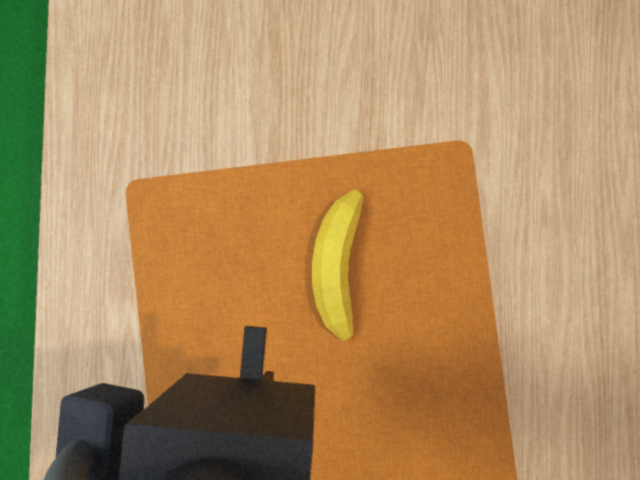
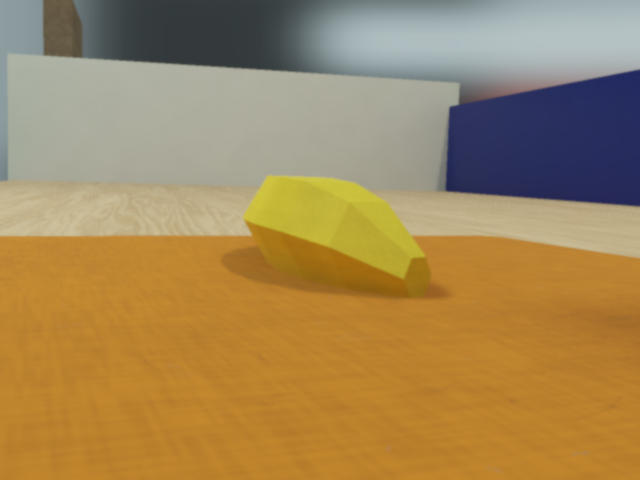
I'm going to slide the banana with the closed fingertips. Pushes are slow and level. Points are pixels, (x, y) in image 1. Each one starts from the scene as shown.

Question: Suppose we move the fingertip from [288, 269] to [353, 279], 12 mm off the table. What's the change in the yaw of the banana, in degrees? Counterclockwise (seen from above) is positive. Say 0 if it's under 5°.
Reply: 31

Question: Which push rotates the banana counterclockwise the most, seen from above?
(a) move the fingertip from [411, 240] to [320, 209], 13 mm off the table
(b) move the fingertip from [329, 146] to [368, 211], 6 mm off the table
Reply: (a)
